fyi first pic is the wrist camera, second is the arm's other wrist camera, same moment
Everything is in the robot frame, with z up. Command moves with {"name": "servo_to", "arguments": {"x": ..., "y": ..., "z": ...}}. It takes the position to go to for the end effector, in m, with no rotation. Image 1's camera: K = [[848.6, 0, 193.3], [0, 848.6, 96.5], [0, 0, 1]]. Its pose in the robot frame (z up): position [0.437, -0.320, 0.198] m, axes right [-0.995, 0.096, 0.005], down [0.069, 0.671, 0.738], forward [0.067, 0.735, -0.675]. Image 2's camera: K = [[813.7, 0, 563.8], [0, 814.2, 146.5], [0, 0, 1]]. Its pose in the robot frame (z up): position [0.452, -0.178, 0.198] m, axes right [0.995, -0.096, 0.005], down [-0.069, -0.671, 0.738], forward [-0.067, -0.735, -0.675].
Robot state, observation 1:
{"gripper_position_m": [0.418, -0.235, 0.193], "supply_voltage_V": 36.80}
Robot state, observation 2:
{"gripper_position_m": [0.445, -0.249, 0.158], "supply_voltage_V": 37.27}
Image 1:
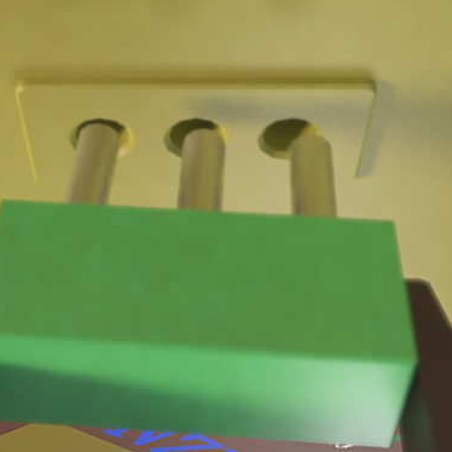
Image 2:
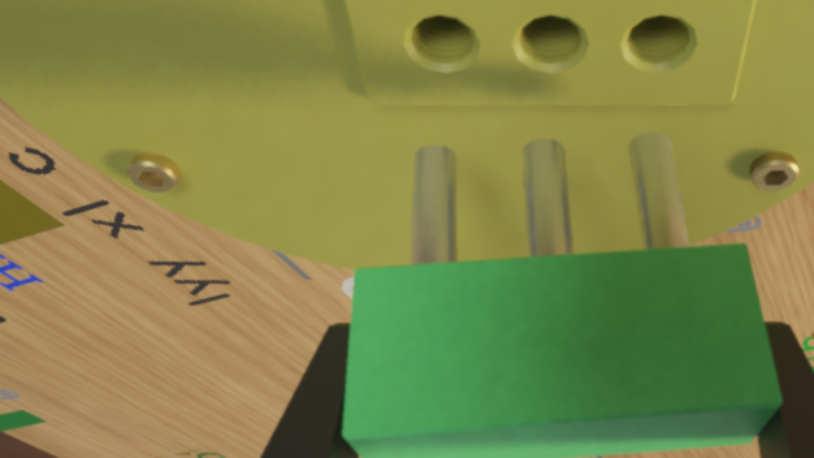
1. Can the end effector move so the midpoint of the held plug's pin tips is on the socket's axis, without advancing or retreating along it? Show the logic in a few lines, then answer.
Now at [0.445, -0.249, 0.158]
Move by [0.002, 0.009, 0.000]
x: 0.445 + 0.002 = 0.447
y: -0.249 + 0.009 = -0.240
z: 0.158 + 0.000 = 0.158
Final answer: {"name": "servo_to", "arguments": {"x": 0.447, "y": -0.240, "z": 0.158}}

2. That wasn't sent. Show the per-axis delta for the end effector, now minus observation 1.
[0.027, -0.014, -0.035]
